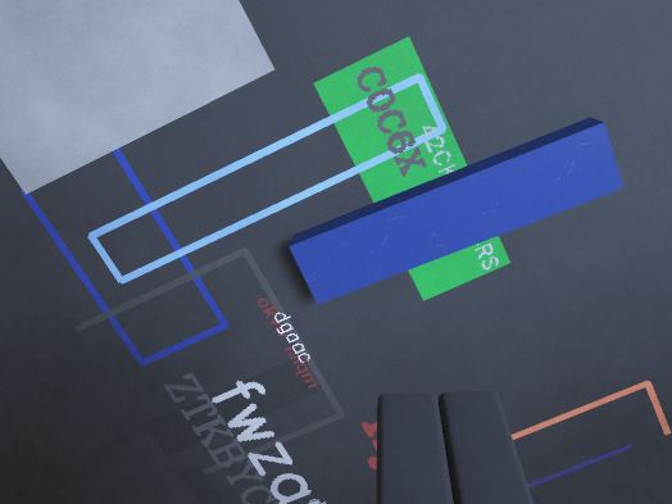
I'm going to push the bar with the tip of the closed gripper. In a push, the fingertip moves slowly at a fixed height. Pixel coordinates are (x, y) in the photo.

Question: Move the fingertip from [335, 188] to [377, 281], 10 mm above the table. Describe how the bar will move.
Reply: It slides, and turns counterclockwise by about 30° (seen from above).
